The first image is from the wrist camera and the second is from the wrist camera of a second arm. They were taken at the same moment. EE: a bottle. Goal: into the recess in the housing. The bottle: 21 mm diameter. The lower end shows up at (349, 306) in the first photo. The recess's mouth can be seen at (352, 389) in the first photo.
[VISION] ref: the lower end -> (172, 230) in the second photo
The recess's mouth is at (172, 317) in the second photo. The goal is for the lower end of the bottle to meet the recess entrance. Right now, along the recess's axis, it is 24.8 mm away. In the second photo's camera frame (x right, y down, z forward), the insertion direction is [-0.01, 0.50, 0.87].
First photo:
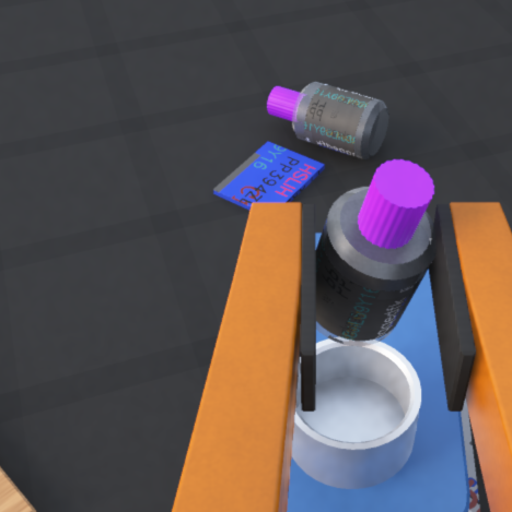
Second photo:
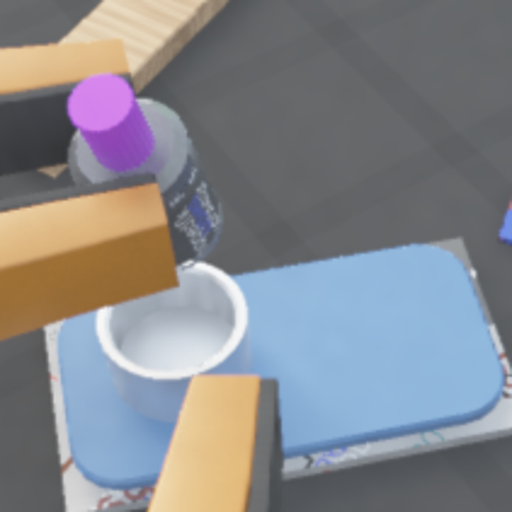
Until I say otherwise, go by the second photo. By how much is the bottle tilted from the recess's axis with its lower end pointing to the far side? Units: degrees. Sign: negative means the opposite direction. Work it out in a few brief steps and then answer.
Lower end at (172, 230)
30 mm back along its center line: (123, 143)
If it were straight, that would be at (148, 110)
The difference has a component of 23.8 px to the near side
At about 4.17 px/mm, that's 23.8 / 4.17 = 5.7 mm
Its back end leans asin(5.7 / 30) = 11° that way, so its lower end points to the far side
Answer: 11
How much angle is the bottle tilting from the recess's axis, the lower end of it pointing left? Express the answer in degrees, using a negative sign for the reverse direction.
-10
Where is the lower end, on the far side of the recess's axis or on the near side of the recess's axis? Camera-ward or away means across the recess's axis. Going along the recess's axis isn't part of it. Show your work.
The second photo: lower end at (172, 230), recess at (172, 317)
The first photo: lower end at (349, 306), recess at (352, 389)
Let g be the gap along the axis, d the offset away from the second photo's camera, and s the offset to the right in the second photo
s ≈ 3.6 mm
In the second photo it looks 16.5 mm out along the axis: 0.62 g + 0.78 d - 0.01 s = 16.5
In the first photo it looks -1.7 mm across the axis (right is positive): -1.0 d - 0.06 s = -1.7
Solving: g = 24.8 mm, d = 1.5 mm
Answer: far side
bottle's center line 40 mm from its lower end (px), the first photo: (402, 188)
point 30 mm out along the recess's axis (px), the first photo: (357, 303)
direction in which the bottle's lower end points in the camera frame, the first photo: [-0.19, 0.54, 0.82]
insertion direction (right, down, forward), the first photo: [0.00, 0.70, 0.72]
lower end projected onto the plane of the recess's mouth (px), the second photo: (187, 308)
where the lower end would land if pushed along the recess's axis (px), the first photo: (345, 376)
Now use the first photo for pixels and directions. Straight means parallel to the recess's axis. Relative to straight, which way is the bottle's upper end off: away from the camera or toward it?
Its upper end is off toward the camera.
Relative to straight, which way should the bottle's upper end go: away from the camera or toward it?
Its upper end should go away from the camera.
